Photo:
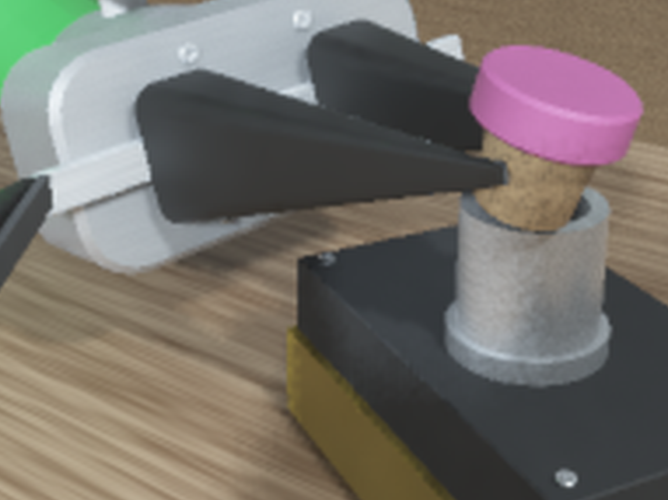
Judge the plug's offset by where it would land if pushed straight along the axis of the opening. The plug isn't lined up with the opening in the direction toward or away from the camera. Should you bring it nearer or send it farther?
Farther
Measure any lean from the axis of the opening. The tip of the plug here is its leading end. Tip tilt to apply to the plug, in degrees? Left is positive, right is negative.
-14°
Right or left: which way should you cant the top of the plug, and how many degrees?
Left, 14 degrees
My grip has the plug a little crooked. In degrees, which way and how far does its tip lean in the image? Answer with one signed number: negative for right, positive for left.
14°
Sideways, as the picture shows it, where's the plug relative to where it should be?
Too far left
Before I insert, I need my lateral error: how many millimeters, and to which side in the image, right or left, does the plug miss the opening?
2.4 mm, left
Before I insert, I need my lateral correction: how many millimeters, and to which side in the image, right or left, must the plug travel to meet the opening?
2.4 mm, right
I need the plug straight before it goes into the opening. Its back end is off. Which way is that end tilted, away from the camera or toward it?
Toward the camera.
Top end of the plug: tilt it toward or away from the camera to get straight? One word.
away
